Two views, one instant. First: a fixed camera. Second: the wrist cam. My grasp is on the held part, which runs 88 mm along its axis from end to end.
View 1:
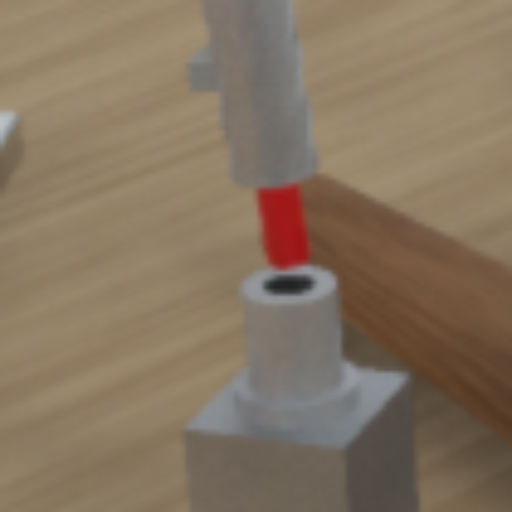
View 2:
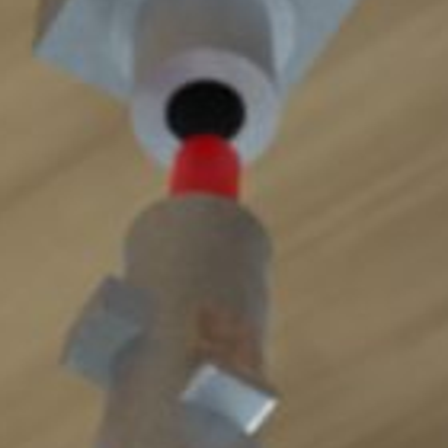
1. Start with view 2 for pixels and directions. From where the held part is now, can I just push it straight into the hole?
No. Swing the held part's tail end 4 degrees right, pivoting on its tip. Move the held part 2 mm closer to the camera. Then push it straight in.

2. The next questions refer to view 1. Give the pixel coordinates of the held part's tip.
(289, 260)

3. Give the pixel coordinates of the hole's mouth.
(289, 284)

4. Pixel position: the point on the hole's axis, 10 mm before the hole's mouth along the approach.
(283, 212)

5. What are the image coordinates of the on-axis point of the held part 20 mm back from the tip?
(265, 115)

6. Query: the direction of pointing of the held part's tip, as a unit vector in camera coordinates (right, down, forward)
[0.10, 0.91, 0.40]

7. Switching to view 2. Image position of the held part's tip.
(207, 163)

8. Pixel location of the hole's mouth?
(205, 114)

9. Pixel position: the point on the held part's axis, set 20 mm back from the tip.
(192, 316)

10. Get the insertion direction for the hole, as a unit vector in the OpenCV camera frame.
[0.05, -0.56, 0.83]

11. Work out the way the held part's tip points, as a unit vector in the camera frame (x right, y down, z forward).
[0.12, -0.56, 0.82]

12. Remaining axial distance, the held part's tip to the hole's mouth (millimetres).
4 mm

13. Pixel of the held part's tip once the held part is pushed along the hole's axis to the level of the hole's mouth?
(205, 135)

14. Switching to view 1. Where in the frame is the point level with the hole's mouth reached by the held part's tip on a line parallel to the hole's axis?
(291, 291)
